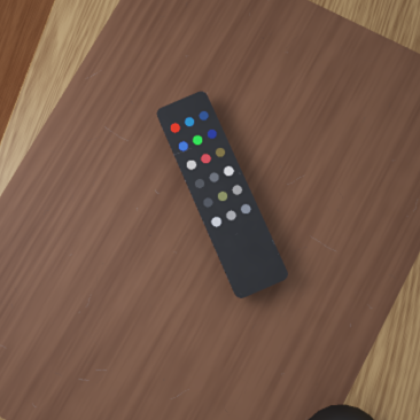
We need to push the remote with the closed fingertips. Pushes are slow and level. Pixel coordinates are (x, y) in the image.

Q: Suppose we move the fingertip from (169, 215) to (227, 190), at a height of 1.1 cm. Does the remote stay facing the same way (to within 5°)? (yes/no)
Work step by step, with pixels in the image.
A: In the image, it goes mostly right.
The center of mass is at (220, 194).
The push's line passes through the center of mass.
Pushing right, through the center of mass, slides it with almost no turn.
Answer: yes
